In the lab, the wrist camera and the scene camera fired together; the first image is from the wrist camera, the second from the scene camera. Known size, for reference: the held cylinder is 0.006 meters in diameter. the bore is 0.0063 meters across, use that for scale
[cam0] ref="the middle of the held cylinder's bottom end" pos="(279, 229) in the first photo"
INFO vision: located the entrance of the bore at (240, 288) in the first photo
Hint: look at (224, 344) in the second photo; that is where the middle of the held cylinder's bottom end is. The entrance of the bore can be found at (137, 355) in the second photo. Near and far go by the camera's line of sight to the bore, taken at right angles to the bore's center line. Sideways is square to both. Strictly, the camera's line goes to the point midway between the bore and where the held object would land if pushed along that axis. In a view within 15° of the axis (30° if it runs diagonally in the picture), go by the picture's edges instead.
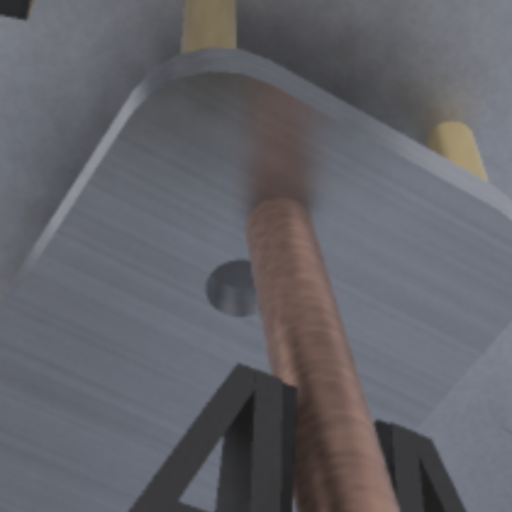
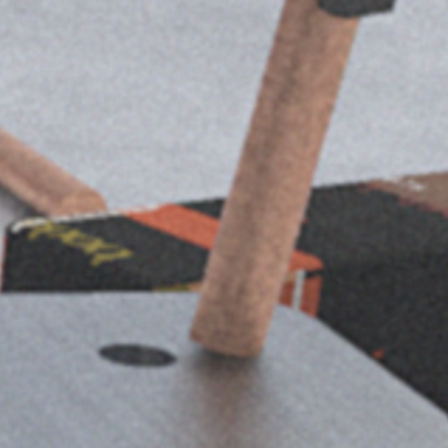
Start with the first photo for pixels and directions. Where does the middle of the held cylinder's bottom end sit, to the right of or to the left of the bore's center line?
Right

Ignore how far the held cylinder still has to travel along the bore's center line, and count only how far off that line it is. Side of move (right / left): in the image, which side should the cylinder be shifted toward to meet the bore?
Left

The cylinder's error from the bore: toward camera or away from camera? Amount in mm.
Toward camera, 6.7 mm.

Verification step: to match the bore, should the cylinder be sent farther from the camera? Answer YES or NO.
YES

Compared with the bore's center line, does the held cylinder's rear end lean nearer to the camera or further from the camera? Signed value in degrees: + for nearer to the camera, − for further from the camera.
8

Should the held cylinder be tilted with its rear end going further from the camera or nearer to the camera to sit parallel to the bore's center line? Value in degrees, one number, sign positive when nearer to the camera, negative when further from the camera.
-8

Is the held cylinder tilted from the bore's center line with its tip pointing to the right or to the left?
Left

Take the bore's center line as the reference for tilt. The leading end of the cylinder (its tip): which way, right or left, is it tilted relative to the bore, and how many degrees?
Left, 4°
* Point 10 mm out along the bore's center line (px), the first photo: (241, 359)
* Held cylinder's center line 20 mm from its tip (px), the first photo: (307, 345)
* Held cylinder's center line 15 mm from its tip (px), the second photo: (275, 170)
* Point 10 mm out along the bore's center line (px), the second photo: (152, 238)
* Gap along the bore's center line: 0.6 mm
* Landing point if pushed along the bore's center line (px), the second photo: (223, 351)
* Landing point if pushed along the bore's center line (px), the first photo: (278, 225)

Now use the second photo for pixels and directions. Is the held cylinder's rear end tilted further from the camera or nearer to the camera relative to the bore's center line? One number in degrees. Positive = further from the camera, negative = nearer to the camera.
4

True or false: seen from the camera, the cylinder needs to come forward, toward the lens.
True

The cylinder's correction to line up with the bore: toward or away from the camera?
Toward

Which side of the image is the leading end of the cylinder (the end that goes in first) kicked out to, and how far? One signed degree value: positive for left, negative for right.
8°

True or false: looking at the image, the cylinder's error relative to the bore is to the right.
True

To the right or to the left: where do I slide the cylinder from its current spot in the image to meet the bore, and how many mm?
To the left, 6.6 mm
